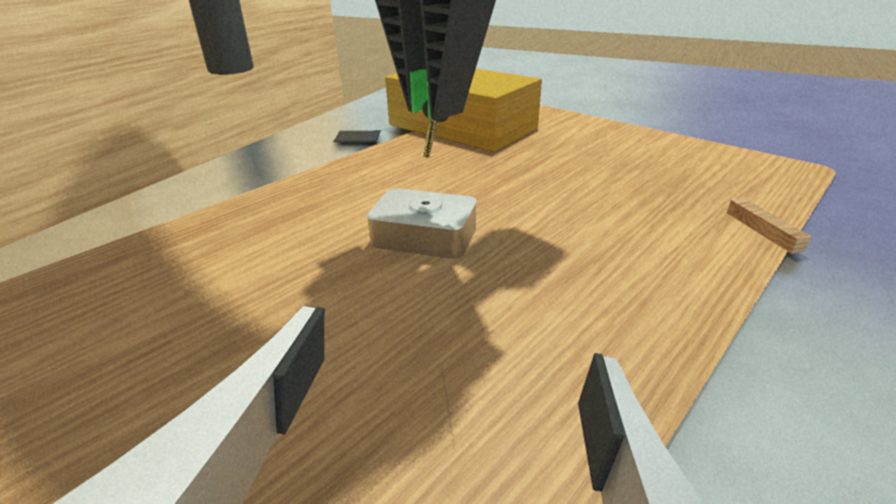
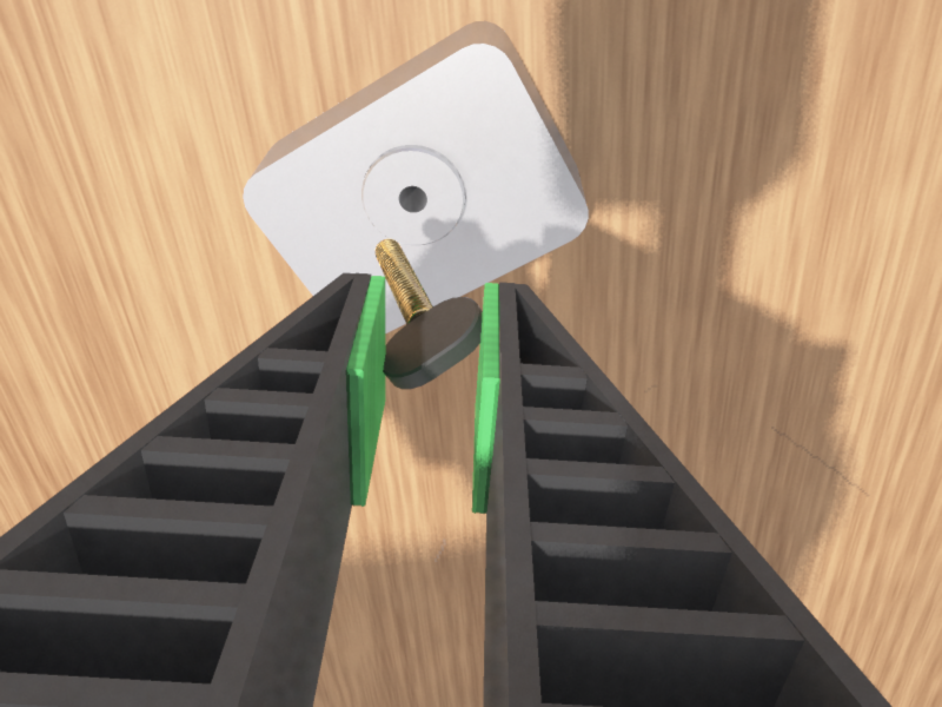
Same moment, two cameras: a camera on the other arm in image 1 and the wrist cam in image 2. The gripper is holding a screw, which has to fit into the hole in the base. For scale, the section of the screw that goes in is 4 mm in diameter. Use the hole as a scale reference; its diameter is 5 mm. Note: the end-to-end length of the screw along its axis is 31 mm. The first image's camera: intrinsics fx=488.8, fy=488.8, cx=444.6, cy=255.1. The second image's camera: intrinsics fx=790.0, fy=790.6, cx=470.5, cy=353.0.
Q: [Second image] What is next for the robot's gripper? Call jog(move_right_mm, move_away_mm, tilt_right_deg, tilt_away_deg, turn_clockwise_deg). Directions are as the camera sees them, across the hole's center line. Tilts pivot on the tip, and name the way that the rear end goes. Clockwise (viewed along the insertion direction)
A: jog(2.0, 2.5, -17, 6, 0)
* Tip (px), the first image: x=426, y=155
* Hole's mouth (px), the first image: x=425, y=202
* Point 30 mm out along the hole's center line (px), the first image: x=423, y=150
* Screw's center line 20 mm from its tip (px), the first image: x=433, y=122
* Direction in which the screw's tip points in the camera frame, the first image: [-0.21, 0.69, 0.69]
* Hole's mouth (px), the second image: x=413, y=199
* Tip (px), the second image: x=387, y=250
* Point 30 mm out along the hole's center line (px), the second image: x=394, y=282
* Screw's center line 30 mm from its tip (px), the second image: x=440, y=356
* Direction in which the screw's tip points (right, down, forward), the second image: [-0.28, -0.51, 0.81]
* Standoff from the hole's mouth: 25.9 mm
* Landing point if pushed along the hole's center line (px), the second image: x=404, y=183
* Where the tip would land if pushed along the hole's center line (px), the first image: x=428, y=200
